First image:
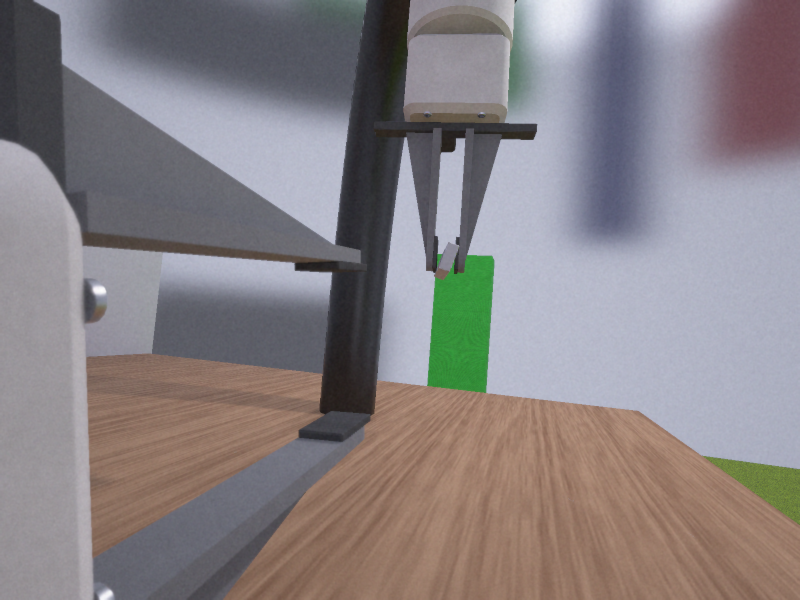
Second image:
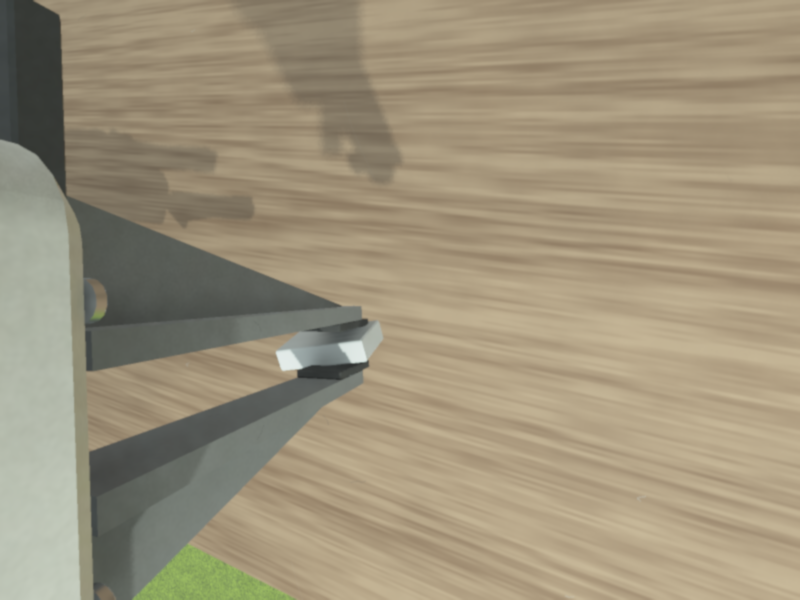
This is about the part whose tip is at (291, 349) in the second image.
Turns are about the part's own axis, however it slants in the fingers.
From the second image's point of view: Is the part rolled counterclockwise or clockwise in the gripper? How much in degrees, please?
counterclockwise, 17.1°
